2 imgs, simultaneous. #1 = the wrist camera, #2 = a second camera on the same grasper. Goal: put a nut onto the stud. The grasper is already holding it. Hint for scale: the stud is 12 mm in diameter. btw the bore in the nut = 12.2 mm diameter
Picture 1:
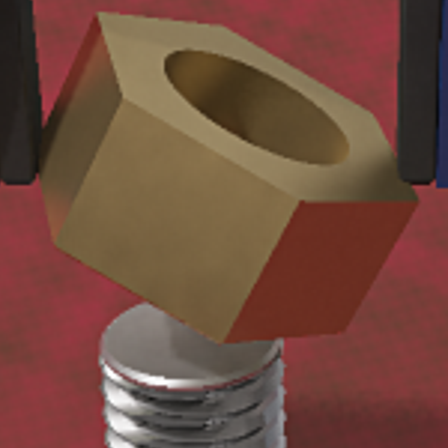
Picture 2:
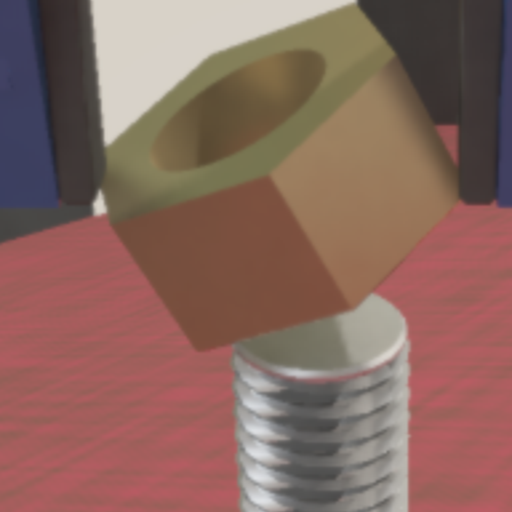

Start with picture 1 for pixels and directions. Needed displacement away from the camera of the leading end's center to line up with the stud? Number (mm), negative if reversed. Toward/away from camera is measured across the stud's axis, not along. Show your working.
Picture 1: leading end at (186, 245), stud at (190, 335)
Picture 2: leading end at (316, 240), stud at (319, 325)
Let g be the gap along the axis, d the offset away from picture 1's camera, and s the offset to the right in picture 1
s ≈ 0.0 mm
In picture 1 it looks 5.5 mm out along the axis: 0.87 g + 0.5 d = 5.5
In picture 2 it looks 5.4 mm out along the axis: 0.85 g - 0.52 d - 0.02 s = 5.4
Solving: g = 6.3 mm, d = 0.0 mm
=> 0.0
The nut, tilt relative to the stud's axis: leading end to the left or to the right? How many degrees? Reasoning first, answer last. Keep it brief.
Leading end at (186, 245)
10 mm back along its center line: (256, 109)
If it were straight, that would be at (179, 93)
The difference has a component of 76.7 px to the right
At about 17.0 px/mm, that's 76.7 / 17.0 = 4.5 mm
Its tail end leans asin(4.5 / 10) = 27° that way, so its leading end points to the left
=> 27 degrees left
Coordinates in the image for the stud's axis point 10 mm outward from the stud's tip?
(184, 192)
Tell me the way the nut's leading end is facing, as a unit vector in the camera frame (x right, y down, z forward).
[-0.45, 0.77, 0.45]
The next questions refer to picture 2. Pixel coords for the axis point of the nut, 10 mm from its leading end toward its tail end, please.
(238, 111)
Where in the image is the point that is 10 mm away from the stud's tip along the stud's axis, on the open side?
(315, 188)
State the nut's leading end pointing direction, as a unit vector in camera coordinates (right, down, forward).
[0.45, 0.73, 0.52]
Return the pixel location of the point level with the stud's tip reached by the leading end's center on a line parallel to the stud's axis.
(319, 325)
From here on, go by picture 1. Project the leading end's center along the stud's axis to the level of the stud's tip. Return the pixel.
(190, 335)
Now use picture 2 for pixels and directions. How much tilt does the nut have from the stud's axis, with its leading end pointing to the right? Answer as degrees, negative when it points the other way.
27
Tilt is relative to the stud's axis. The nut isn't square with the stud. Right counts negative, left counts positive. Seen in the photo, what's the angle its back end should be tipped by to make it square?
-27°
